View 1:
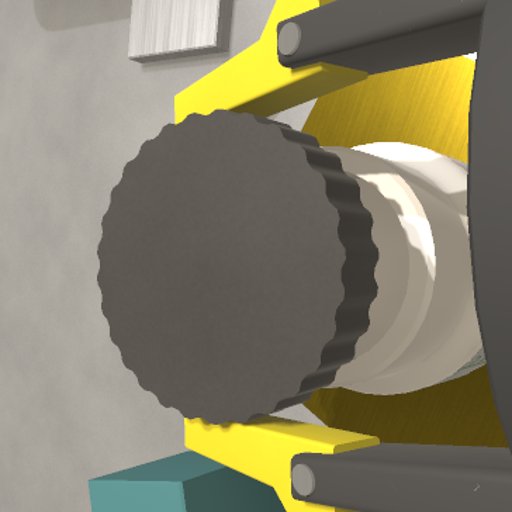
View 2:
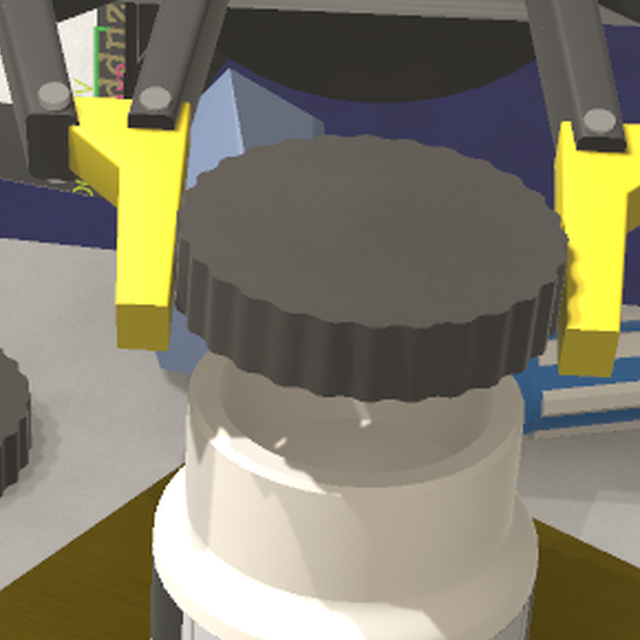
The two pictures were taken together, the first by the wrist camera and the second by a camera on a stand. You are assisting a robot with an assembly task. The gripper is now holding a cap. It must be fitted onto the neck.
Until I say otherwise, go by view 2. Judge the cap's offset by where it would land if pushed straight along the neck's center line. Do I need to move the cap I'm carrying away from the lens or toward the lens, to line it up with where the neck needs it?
I need to move it away from the lens.

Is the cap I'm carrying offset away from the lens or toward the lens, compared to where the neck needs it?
It's offset toward the lens.

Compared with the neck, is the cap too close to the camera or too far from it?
Too close
